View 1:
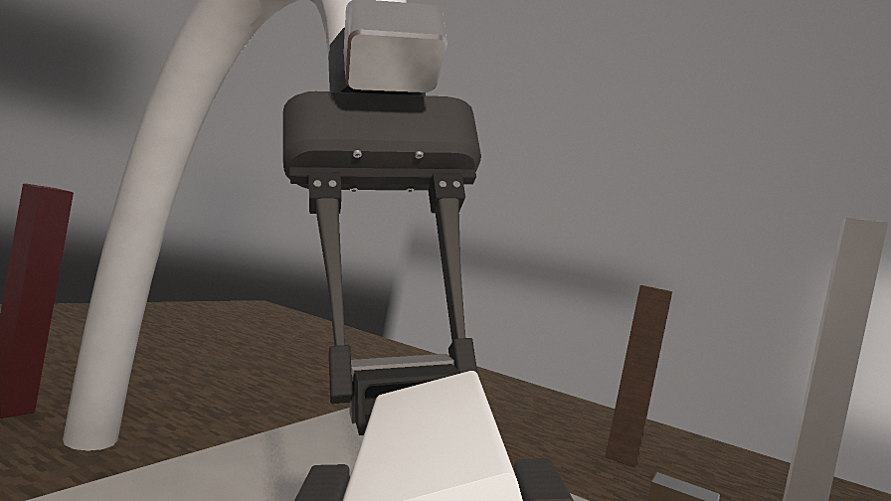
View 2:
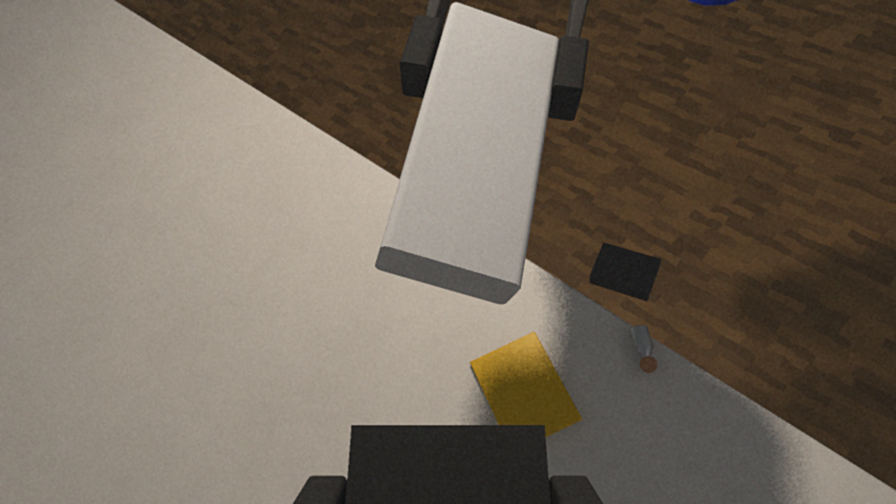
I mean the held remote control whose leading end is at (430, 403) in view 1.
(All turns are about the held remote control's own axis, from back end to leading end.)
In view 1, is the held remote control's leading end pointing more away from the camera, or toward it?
away
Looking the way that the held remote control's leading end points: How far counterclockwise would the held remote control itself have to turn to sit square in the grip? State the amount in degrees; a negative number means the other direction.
-14
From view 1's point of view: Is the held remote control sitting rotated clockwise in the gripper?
no
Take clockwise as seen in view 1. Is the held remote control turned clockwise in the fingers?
no
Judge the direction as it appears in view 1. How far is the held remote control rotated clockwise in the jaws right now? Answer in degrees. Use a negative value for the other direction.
-14
